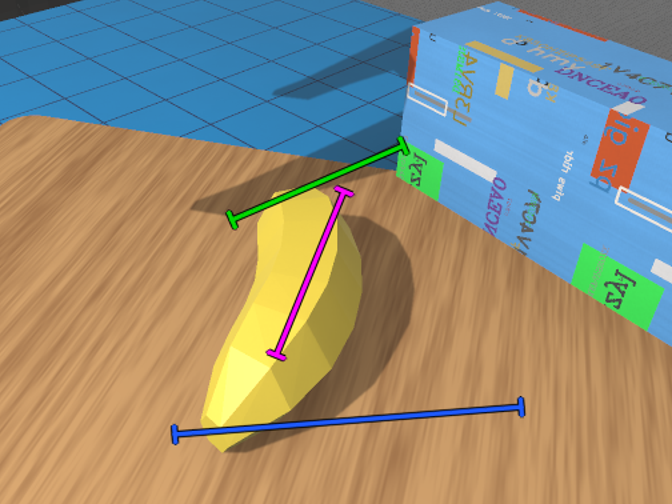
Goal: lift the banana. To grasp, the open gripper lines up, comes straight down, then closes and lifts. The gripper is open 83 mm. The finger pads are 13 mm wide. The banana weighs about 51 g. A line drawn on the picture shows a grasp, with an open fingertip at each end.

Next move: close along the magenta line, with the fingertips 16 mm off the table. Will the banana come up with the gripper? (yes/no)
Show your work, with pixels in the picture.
Open fingertips: (276, 355) and (344, 191)
Way in: a finger hits the banana at (296, 335).
Answer: no
